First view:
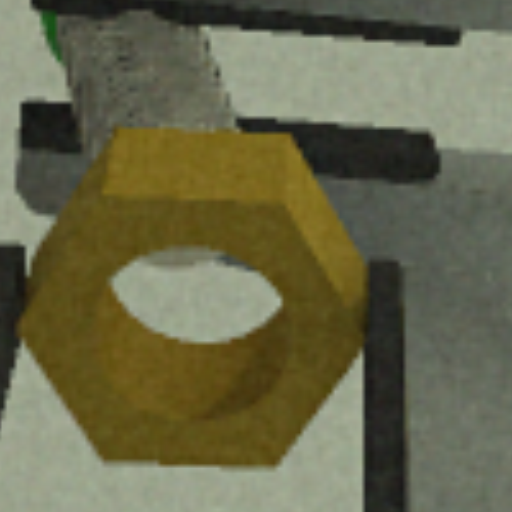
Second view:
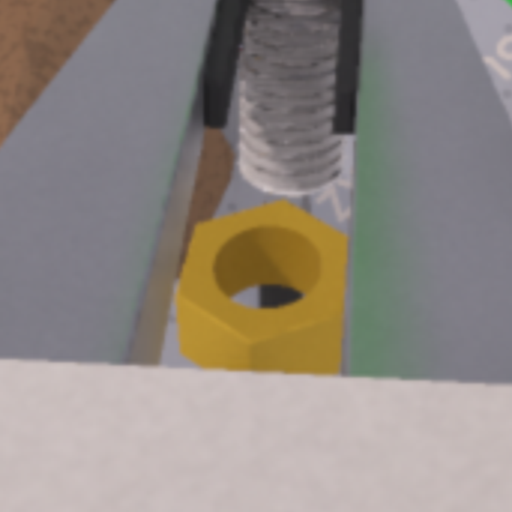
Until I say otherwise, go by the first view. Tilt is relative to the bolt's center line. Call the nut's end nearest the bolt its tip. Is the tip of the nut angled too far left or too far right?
Too far right
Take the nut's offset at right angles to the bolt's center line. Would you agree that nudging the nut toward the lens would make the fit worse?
Yes
